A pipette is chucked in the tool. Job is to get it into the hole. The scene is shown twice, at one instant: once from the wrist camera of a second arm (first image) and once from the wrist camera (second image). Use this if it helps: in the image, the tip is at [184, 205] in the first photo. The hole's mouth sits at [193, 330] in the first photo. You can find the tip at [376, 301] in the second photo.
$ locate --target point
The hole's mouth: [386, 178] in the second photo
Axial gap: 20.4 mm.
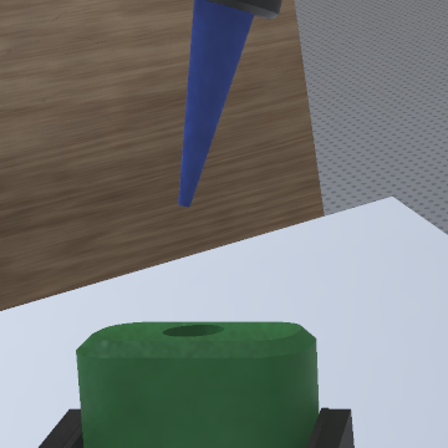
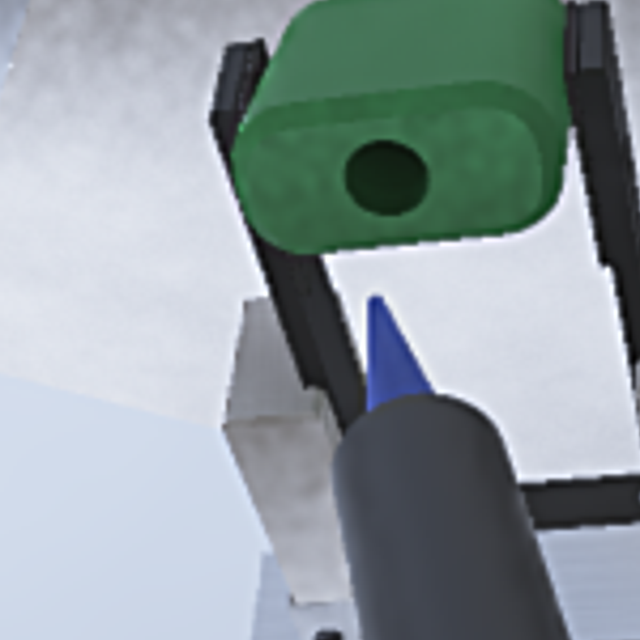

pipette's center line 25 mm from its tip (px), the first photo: [217, 43]
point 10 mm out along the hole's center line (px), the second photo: [374, 222]
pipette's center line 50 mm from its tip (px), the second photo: [452, 593]
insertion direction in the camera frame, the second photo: [0.03, -0.58, 0.81]
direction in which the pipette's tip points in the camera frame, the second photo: [-0.22, -0.54, 0.81]
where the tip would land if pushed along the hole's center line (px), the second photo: [400, 207]
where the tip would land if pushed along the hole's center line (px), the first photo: [192, 335]
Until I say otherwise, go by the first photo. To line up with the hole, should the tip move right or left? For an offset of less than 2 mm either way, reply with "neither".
neither
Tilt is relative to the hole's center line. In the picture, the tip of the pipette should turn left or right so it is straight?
right
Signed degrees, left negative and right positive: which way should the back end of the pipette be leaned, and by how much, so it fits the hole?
-14.0°
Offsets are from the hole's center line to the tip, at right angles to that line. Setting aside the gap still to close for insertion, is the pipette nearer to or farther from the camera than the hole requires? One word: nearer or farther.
nearer
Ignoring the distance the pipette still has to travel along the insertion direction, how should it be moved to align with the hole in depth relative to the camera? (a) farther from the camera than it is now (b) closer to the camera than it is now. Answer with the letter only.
a
